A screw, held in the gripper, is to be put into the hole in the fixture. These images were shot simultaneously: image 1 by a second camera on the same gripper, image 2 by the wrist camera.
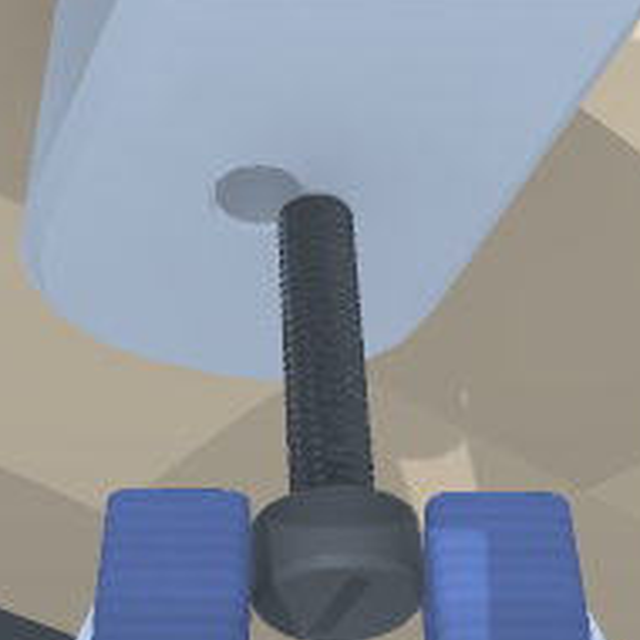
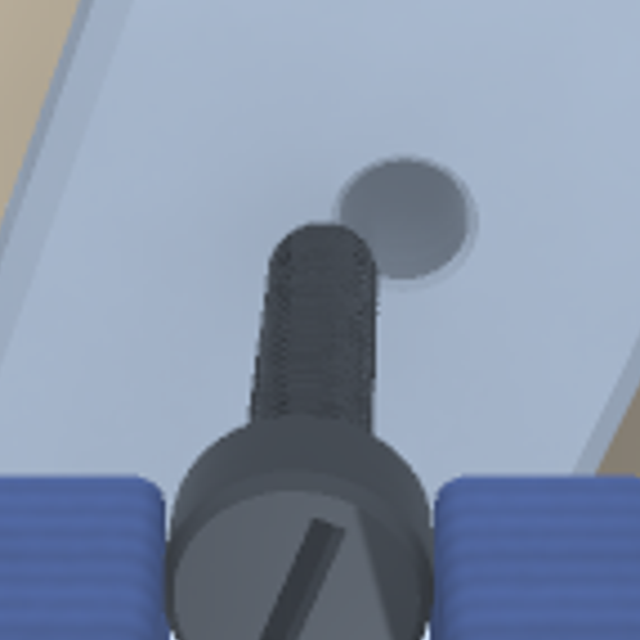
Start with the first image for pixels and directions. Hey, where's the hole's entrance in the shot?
[259, 199]
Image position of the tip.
[315, 215]
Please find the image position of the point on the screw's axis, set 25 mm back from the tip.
[337, 572]
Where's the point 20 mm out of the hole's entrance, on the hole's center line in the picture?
[252, 463]
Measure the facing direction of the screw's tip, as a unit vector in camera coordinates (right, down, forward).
[-0.03, -0.68, 0.73]
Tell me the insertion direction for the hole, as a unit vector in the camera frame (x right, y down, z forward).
[0.01, -0.67, 0.75]
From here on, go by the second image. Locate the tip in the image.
[323, 270]
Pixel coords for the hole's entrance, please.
[404, 224]
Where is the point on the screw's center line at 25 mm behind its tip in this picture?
[299, 569]
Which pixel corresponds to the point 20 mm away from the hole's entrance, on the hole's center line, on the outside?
[425, 445]
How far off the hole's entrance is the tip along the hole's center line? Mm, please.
2 mm
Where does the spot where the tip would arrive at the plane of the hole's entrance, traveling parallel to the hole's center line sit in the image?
[322, 248]
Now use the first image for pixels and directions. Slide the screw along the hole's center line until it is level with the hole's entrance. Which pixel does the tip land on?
[315, 188]
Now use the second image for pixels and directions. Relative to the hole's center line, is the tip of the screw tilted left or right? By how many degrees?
right, 2°
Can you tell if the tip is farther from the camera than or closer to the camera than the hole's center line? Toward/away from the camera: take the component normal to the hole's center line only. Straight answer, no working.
farther
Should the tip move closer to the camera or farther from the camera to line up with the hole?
closer
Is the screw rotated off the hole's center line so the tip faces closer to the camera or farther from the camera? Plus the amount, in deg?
farther, 1°
